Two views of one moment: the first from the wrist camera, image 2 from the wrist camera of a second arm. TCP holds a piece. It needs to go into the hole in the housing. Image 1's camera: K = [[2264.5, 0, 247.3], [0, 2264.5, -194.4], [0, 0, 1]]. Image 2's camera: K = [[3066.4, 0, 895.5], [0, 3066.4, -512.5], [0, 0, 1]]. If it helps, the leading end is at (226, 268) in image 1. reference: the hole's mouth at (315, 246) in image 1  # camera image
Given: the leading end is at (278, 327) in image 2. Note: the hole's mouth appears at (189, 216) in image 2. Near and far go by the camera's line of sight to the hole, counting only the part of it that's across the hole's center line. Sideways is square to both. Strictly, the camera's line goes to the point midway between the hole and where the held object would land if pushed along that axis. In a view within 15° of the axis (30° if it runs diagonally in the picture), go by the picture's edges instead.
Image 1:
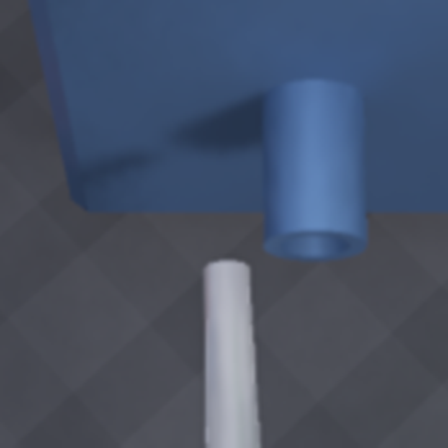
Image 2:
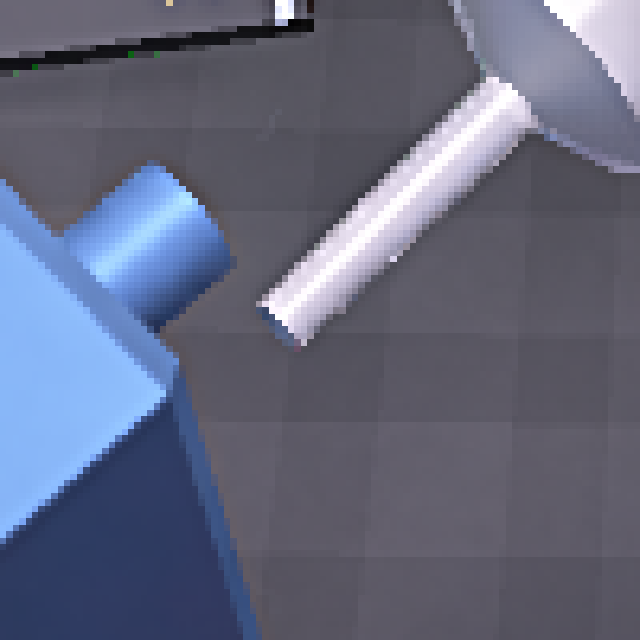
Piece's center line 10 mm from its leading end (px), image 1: (231, 397)
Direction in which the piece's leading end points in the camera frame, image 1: [-0.04, -0.87, 0.50]
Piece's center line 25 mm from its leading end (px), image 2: (577, 38)
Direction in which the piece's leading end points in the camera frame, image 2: [-0.64, 0.58, -0.50]
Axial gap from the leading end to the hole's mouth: 0 mm
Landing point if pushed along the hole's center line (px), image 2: (275, 330)
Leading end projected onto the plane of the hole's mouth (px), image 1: (226, 265)
